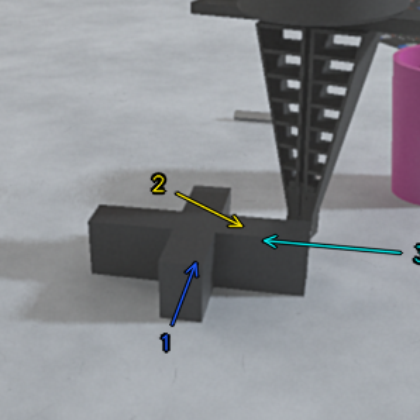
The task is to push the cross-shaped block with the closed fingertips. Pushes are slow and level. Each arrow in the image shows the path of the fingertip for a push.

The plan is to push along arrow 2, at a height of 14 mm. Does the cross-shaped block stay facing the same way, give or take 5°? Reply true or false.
false
